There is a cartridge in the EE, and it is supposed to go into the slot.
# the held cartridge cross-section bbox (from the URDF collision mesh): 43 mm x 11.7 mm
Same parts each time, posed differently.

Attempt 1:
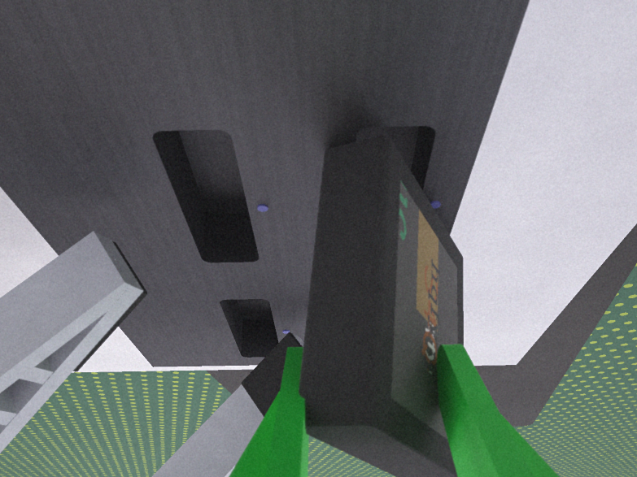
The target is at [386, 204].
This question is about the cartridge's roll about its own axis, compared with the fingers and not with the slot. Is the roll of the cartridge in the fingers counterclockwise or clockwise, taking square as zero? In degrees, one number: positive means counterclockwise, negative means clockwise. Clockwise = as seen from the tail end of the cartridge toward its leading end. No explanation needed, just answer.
26
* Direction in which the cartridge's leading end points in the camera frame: [0.09, -0.90, 0.42]

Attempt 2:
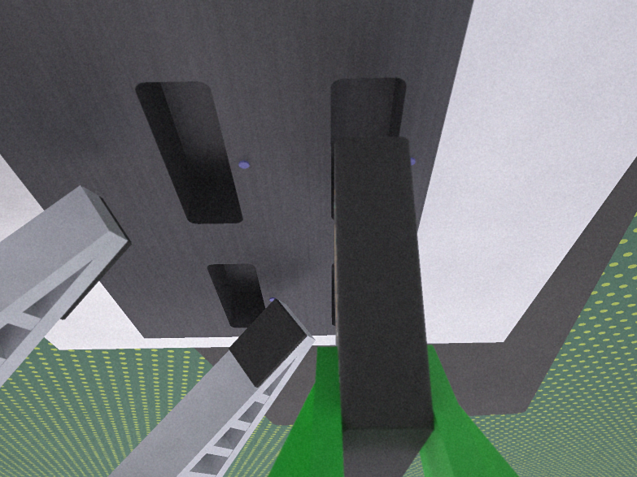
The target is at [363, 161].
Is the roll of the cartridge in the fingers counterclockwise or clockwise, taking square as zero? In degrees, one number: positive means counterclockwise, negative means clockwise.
0
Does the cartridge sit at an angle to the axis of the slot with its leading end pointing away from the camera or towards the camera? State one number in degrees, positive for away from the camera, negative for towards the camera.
0
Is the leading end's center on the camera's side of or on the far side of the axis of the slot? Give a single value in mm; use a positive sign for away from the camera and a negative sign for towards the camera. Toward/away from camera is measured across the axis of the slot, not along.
0
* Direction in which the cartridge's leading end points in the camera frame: [-0.01, -0.91, 0.42]

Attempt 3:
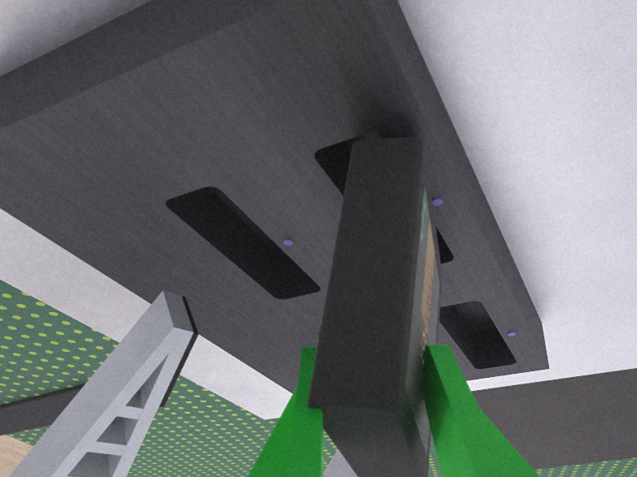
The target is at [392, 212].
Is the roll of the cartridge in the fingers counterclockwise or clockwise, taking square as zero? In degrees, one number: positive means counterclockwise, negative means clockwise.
13
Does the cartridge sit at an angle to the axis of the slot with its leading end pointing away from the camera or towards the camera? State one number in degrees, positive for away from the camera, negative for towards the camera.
1
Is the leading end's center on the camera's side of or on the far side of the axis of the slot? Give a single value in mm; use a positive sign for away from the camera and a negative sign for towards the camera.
-1
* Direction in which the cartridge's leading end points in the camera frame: [0.15, -0.86, 0.48]

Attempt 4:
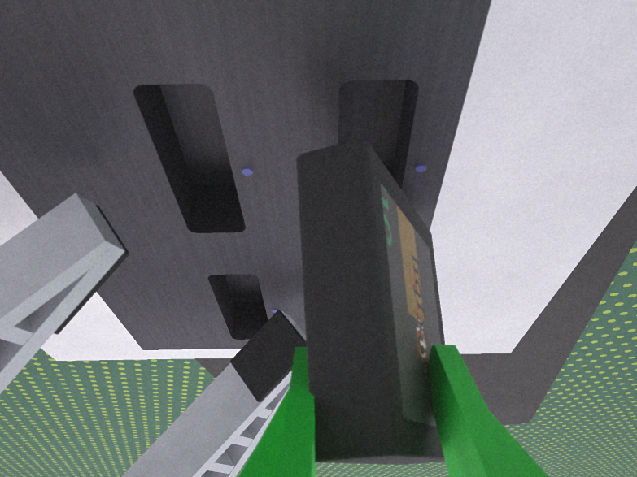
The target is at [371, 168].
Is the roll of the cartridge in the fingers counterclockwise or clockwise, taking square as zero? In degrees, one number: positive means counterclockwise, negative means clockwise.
22
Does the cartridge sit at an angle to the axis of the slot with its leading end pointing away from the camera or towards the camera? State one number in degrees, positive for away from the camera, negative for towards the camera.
-8
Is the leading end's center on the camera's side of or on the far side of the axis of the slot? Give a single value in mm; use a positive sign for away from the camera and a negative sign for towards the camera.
0
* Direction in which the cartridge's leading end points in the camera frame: [-0.06, -0.95, 0.30]

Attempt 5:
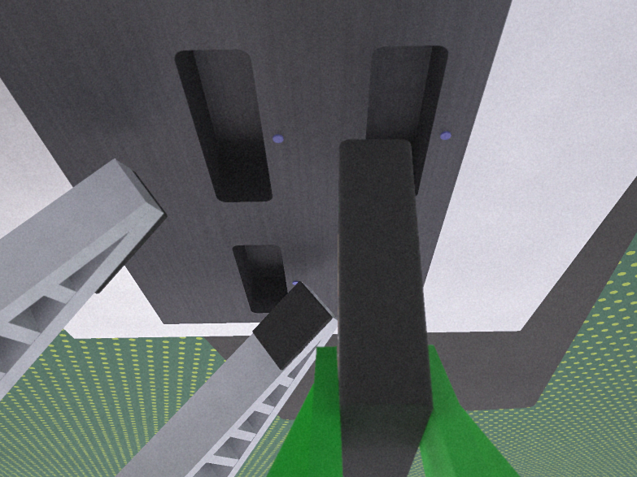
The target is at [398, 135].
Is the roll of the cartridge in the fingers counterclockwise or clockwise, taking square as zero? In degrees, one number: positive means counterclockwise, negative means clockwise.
0
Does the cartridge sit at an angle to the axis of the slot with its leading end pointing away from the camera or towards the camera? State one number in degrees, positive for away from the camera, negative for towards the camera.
7
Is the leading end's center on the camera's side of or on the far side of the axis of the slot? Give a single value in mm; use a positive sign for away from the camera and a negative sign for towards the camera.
5
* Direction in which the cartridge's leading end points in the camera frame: [0.01, -0.85, 0.52]

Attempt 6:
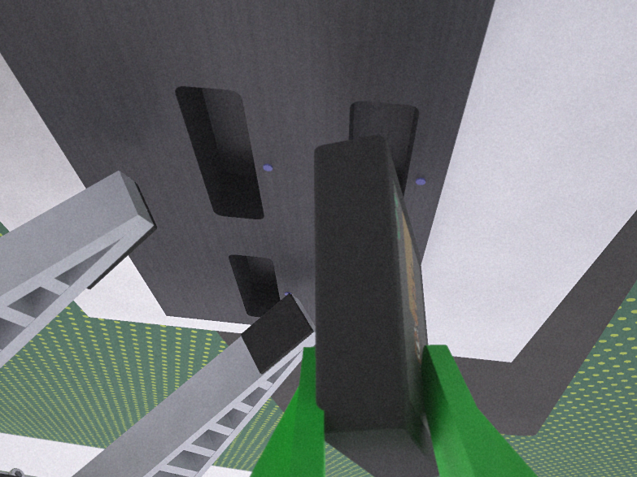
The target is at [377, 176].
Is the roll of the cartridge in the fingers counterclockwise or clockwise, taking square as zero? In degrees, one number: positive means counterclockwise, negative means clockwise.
15
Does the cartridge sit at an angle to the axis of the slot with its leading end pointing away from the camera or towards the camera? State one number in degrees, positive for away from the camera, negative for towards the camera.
0
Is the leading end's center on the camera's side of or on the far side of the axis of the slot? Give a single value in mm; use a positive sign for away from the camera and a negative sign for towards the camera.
-9
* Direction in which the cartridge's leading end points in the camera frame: [-0.01, -0.91, 0.42]

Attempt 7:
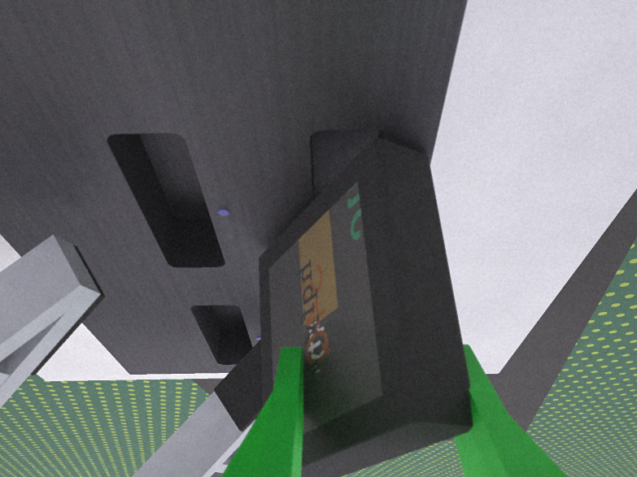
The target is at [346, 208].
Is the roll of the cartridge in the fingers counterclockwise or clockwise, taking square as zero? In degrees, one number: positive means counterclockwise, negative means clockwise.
-32
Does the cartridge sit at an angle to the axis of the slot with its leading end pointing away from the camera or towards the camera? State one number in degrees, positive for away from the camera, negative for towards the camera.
0
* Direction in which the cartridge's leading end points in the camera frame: [-0.07, -0.89, 0.44]

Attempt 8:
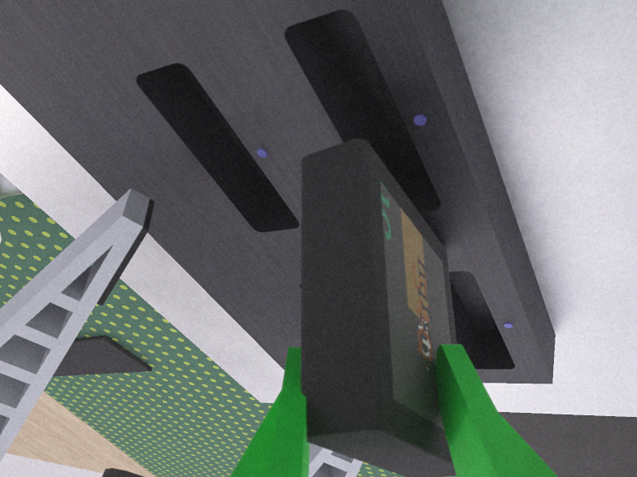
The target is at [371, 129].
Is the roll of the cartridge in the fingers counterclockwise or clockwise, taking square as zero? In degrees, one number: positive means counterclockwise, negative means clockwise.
27
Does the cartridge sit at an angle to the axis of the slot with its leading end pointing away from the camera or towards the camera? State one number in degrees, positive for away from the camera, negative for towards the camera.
-6
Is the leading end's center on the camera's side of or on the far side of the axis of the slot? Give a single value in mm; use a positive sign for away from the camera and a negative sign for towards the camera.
13
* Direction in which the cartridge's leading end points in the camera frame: [-0.01, -0.91, 0.42]
